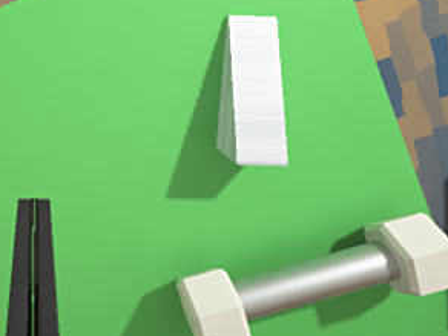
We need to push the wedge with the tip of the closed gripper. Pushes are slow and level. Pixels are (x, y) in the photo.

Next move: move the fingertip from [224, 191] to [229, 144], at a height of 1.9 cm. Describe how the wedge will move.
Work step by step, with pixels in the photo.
In the photo, it goes mostly up.
The center of mass is at [250, 105]. Projected to the push's height, it's at [255, 108].
The push's line passes left of the center of mass.
Pushing up, left of the center of mass, turns it clockwise.
Answer: It slides, and turns clockwise by about 10° (seen from above).
